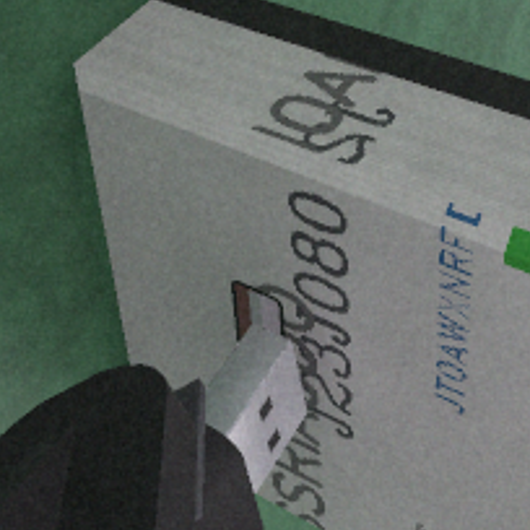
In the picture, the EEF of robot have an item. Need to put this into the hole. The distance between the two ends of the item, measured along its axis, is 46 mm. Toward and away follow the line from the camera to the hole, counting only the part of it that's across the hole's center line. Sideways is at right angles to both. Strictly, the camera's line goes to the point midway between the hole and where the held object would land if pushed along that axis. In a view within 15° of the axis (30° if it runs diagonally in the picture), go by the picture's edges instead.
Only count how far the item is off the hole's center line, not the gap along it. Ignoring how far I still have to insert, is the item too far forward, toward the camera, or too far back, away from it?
It's too far forward.
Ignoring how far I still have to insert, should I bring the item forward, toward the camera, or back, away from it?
I should bring it back.
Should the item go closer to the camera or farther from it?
Farther
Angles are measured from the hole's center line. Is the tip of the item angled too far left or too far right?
Too far left
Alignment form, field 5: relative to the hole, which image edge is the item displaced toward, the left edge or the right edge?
Right edge
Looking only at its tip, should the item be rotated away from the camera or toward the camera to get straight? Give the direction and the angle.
Away from the camera, 6°
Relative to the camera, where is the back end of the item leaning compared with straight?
Away from the camera
